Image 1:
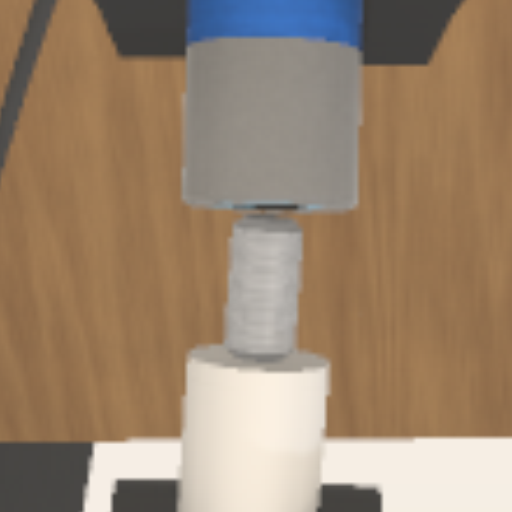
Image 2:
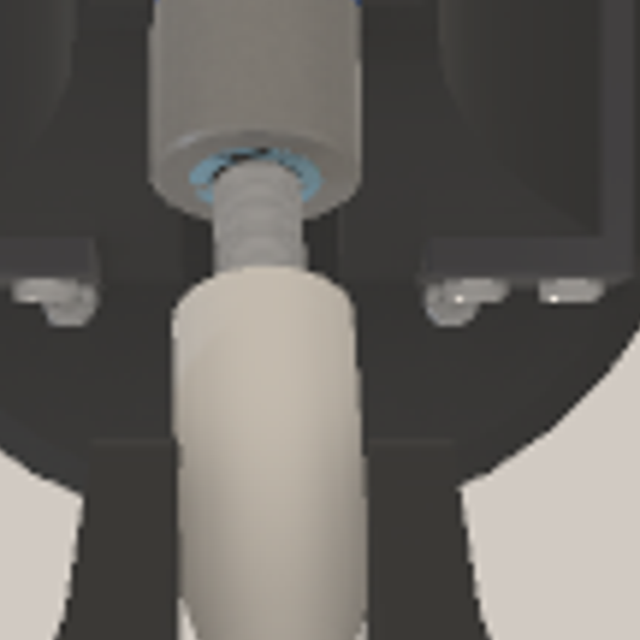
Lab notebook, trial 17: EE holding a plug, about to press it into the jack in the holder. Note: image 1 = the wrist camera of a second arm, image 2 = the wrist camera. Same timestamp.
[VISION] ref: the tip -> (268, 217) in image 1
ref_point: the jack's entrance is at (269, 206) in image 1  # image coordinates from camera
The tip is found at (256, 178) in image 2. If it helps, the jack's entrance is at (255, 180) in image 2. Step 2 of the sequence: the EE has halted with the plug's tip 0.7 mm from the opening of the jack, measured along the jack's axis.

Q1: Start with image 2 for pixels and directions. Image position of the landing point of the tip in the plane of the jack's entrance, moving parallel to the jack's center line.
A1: (256, 168)

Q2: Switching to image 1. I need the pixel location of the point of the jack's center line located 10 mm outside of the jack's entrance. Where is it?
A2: (265, 337)

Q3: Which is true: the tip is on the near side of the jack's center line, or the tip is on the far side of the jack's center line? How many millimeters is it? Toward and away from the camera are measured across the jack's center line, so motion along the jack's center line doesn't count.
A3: far side, 1.5 mm

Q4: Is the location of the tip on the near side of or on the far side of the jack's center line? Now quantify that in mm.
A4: far side, 1.5 mm

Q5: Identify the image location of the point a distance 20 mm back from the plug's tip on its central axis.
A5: (250, 470)

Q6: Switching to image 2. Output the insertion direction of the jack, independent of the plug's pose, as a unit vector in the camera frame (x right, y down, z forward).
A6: [0.00, -0.91, 0.42]

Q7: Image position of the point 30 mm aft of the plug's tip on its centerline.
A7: (276, 586)

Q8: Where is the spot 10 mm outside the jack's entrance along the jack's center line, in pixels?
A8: (255, 321)

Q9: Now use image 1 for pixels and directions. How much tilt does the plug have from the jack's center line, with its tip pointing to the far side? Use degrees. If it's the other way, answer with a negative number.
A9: -10

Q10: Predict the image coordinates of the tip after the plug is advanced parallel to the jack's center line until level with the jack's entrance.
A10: (269, 207)
